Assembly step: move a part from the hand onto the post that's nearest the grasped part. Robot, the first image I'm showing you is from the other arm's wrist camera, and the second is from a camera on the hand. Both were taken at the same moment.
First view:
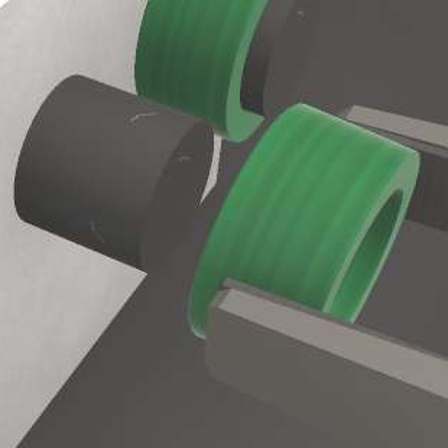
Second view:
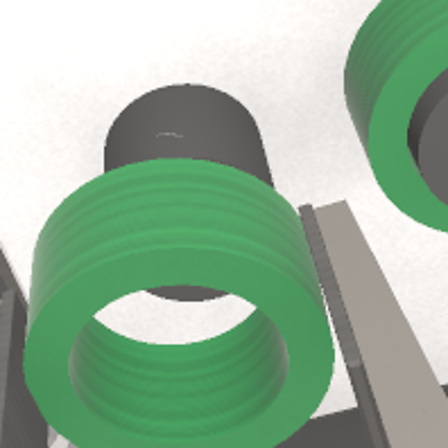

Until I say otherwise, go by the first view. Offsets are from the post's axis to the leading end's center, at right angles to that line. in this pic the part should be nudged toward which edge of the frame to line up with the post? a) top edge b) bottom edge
b
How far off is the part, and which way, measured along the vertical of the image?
0.7 mm toward the top
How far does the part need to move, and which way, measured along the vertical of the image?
0.7 mm toward the bottom
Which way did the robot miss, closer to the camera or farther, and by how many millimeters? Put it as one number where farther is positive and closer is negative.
-4.7 mm
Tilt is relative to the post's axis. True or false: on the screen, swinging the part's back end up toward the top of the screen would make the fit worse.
False
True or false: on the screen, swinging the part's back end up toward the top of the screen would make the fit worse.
False
